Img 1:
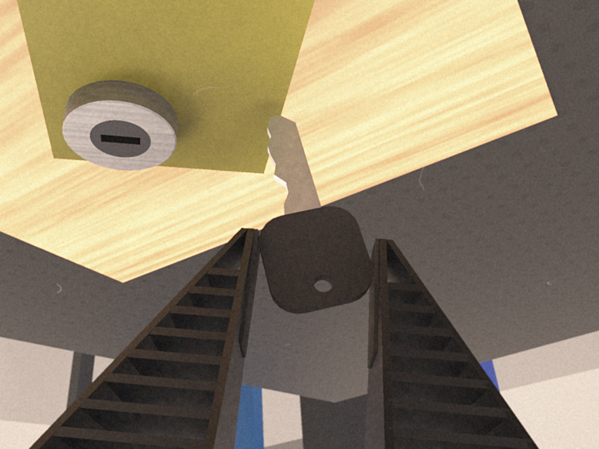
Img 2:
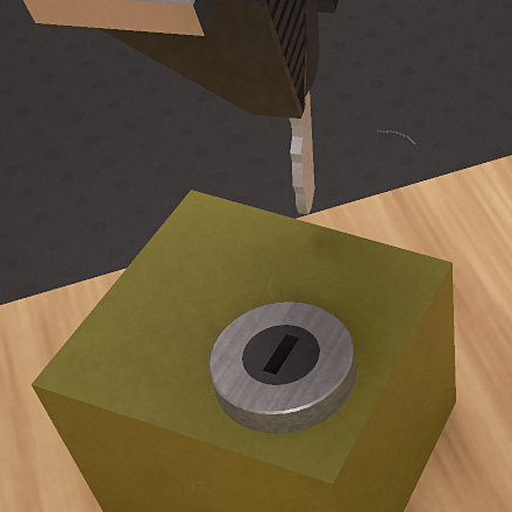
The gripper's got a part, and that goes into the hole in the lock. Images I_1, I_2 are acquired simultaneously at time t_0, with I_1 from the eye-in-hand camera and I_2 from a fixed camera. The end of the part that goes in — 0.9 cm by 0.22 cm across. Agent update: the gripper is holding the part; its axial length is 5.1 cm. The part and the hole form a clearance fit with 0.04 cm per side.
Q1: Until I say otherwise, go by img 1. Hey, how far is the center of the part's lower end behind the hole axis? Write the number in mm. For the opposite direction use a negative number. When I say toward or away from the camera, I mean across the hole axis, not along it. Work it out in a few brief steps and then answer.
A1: Img 1: tip at (275, 119), hole at (120, 139)
Img 2: tip at (304, 210), hole at (281, 354)
Let g be the gap along the axis, d the offset away from img 1's camera, and s the offset to the right in img 1
s ≈ 38.3 mm
In img 1 it looks -10.5 mm out along the axis: 0.79 g + 0.61 d - 0.1 s = -10.5
In img 2 it looks 29.7 mm out along the axis: 0.64 g - 0.44 d + 0.63 s = 29.7
Solving: g = 0.6 mm, d = -11.7 mm
Answer: -11.7
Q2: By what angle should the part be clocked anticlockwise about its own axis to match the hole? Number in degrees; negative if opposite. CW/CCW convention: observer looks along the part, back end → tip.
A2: -12
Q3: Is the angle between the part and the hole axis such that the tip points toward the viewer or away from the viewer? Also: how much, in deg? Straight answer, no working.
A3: 0°
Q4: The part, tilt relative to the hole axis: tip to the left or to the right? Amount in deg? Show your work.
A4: Tip at (275, 119)
50 mm back along its center line: (327, 302)
If it were straight, that would be at (287, 305)
The difference has a component of 41.4 px to the right
At about 4.71 px/mm, that's 41.4 / 4.71 = 8.8 mm
Its back end leans asin(8.8 / 50) = 10° that way, so its tip points to the left
Answer: Left, 10°
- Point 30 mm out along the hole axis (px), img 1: (109, 242)
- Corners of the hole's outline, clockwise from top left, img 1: (100, 134), (140, 137), (140, 144), (101, 141)
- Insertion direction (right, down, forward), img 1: [-0.07, -0.86, 0.50]
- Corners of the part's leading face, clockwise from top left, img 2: (301, 206), (311, 207), (308, 214), (298, 213)
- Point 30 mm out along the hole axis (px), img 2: (255, 247)
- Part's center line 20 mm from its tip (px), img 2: (300, 130)
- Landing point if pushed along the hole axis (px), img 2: (305, 211)
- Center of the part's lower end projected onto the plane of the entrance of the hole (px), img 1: (275, 117)
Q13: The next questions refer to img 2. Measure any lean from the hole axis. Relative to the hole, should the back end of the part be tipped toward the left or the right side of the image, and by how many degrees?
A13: Toward the left side, 6 degrees
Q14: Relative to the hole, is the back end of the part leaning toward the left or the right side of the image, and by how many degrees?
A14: Toward the right side, 6 degrees
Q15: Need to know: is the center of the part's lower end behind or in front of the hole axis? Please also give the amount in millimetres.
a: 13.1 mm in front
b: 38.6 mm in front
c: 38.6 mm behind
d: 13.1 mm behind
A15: c
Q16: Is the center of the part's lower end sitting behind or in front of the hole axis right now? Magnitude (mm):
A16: Behind, 38.6 mm
